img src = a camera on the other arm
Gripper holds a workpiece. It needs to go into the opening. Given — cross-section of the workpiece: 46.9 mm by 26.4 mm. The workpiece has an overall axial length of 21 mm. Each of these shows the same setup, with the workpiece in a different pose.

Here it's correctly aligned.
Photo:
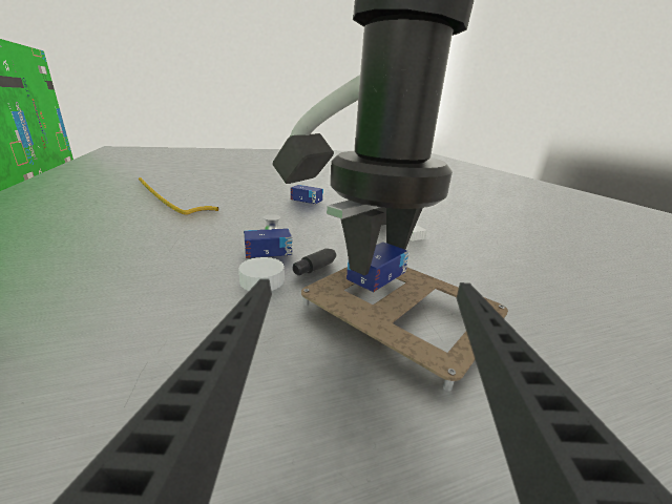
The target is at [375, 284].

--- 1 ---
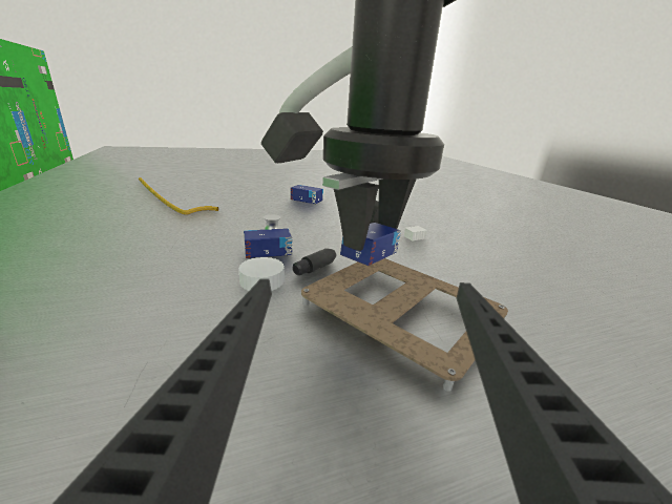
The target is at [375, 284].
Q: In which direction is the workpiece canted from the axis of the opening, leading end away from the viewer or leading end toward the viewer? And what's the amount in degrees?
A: 5 degrees toward

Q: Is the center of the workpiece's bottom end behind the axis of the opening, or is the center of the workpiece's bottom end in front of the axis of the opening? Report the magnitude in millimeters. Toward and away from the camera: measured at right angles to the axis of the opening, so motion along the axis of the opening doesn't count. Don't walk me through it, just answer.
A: 5.6 mm behind
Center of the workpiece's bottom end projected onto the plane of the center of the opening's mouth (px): [366, 280]
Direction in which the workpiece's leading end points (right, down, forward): [-0.13, 0.93, 0.34]

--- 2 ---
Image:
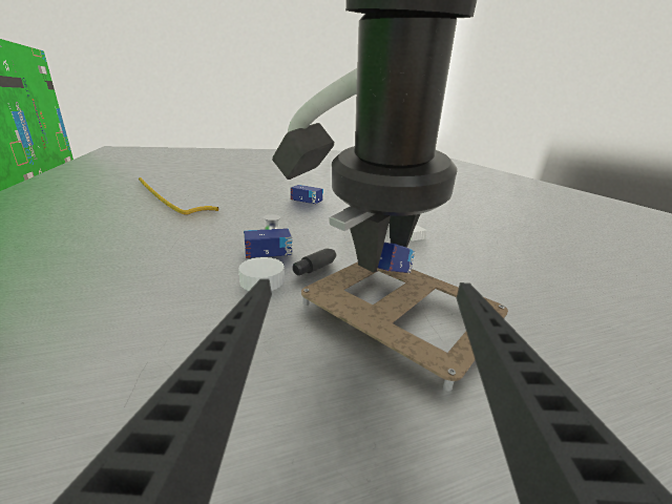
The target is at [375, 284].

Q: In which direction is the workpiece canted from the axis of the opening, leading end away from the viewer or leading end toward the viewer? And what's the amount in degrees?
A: 24 degrees toward

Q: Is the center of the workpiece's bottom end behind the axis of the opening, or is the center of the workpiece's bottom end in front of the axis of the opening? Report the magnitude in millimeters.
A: 5.4 mm behind
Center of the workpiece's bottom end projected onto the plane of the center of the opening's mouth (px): [383, 282]
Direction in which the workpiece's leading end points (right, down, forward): [-0.21, 0.98, 0.02]

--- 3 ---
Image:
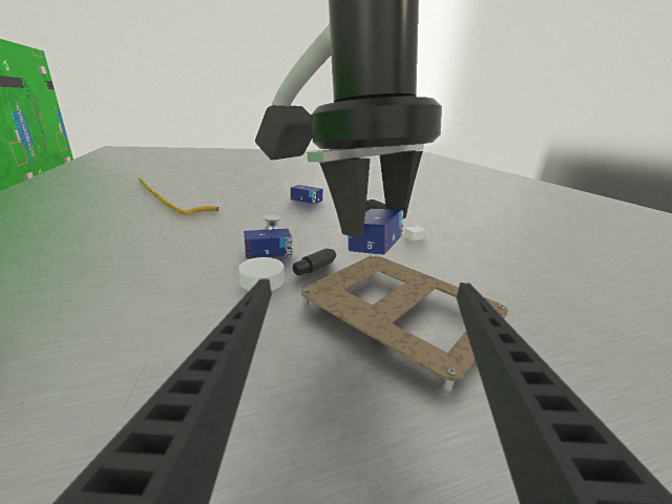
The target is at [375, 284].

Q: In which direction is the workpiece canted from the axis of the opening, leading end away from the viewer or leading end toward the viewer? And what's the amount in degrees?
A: 4 degrees toward

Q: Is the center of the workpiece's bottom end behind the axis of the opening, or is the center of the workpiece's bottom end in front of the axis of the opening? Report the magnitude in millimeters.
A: 12.2 mm in front
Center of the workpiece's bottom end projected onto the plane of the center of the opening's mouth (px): [371, 291]
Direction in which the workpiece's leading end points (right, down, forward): [0.06, 0.94, 0.33]

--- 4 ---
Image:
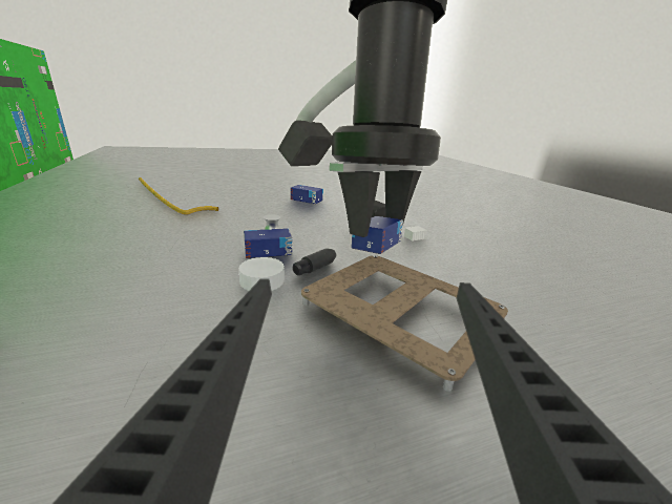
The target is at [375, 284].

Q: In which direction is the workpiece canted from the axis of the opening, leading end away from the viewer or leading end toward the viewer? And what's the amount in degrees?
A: 7 degrees toward

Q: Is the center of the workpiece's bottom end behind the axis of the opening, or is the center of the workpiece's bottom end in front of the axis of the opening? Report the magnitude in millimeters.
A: 24.7 mm behind
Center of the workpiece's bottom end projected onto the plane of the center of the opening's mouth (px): [374, 270]
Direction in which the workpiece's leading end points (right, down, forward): [-0.04, 0.95, 0.30]

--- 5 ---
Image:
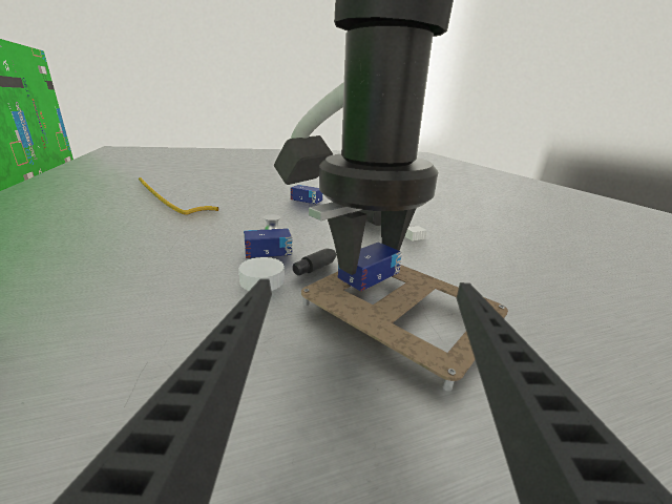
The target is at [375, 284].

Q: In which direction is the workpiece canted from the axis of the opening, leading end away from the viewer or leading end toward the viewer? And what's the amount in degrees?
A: 1 degree away

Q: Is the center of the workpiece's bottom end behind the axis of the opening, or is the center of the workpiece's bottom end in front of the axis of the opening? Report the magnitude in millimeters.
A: 3.6 mm behind
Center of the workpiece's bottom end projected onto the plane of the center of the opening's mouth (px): [368, 281]
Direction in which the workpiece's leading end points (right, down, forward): [-0.03, 0.90, 0.43]

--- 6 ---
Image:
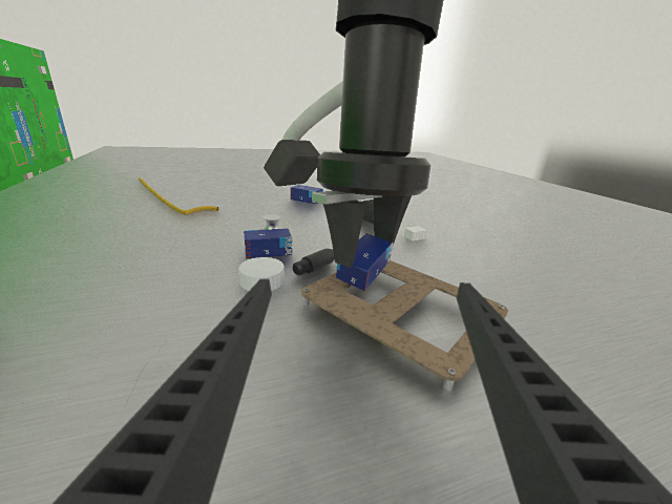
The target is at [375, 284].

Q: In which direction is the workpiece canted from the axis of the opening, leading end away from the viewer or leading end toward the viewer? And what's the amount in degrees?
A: 12 degrees away

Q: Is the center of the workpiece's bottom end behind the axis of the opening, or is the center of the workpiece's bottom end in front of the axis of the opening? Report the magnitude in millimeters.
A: 8.0 mm behind
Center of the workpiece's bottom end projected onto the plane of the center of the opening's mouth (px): [362, 278]
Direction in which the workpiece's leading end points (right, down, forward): [-0.06, 0.80, 0.59]

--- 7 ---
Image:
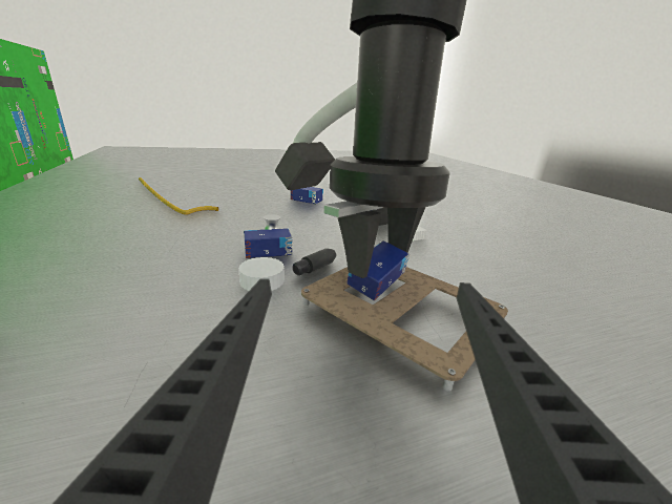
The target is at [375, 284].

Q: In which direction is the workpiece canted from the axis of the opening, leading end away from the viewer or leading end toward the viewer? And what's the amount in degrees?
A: 13 degrees away

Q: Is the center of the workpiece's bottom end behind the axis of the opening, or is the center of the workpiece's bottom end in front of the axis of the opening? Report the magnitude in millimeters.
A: 0.2 mm behind
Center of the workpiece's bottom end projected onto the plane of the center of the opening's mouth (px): [375, 284]
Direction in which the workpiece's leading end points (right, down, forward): [-0.10, 0.78, 0.62]
